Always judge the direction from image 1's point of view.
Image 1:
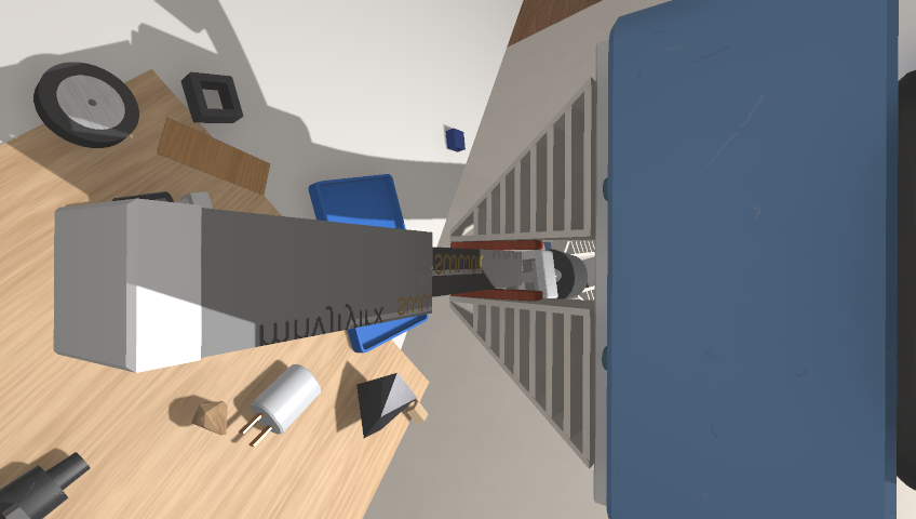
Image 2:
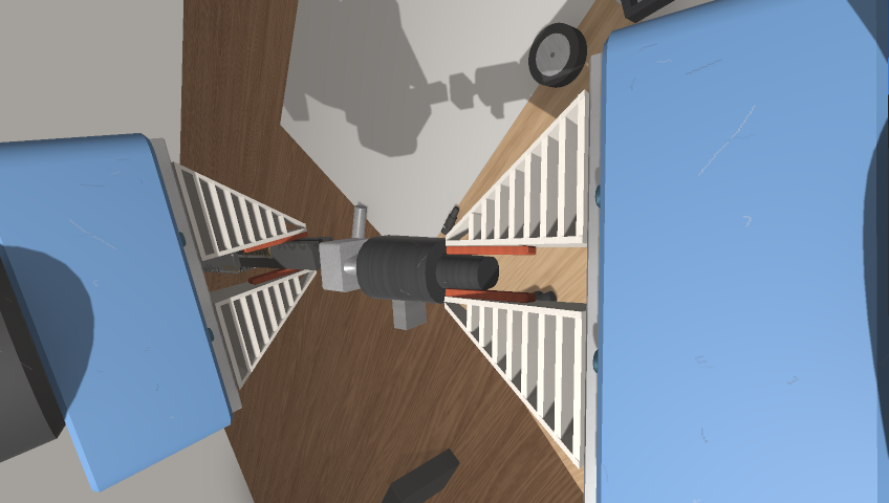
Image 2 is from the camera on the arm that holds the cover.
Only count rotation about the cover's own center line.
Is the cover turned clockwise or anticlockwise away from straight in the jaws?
Clockwise
